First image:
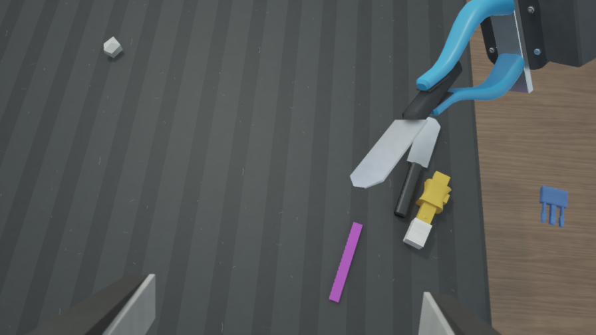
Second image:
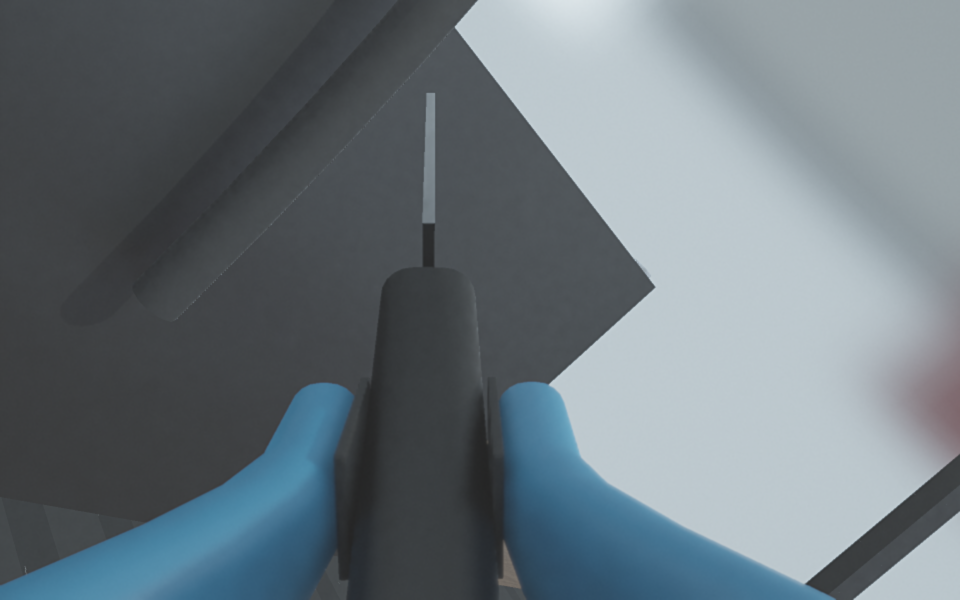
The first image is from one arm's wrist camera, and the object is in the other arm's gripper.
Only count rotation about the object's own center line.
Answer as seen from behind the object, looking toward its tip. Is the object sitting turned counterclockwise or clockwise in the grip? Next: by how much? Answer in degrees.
2 degrees clockwise
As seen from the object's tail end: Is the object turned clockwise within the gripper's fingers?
yes
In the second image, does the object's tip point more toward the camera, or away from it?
away
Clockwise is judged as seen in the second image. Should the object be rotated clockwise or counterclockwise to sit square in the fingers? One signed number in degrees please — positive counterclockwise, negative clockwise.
+2
